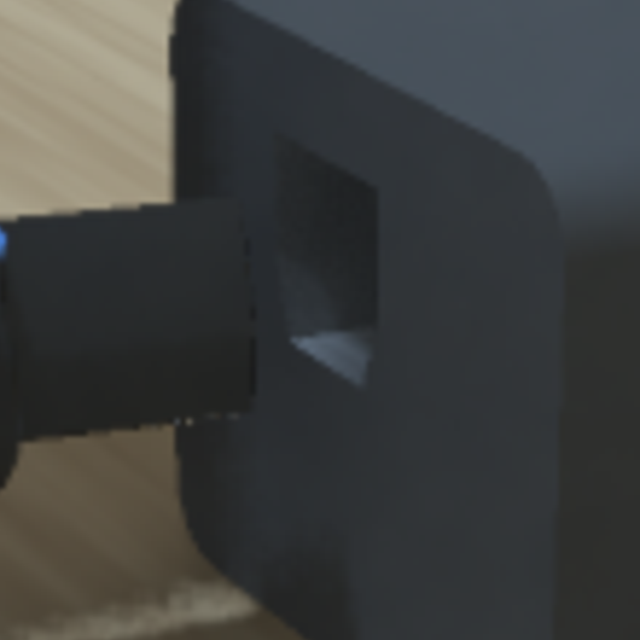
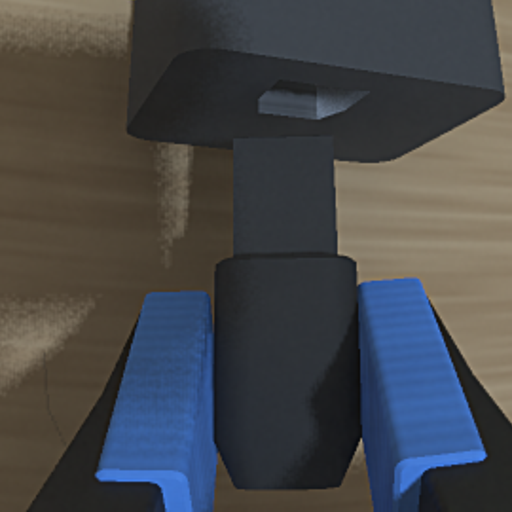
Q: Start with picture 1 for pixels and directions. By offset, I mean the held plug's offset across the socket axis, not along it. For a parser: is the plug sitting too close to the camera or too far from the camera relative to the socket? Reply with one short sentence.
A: It is too far from the camera.
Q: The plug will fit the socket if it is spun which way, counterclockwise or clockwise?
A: clockwise
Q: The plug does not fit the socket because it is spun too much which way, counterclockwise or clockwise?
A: counterclockwise
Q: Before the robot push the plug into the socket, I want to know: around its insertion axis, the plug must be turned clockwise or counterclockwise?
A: Clockwise
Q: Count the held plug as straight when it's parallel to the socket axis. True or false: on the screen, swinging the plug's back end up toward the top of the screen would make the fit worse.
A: True
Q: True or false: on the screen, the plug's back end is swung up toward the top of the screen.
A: True
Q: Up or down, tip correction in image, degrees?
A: Up 3°
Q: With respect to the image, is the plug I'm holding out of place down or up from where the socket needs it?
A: down
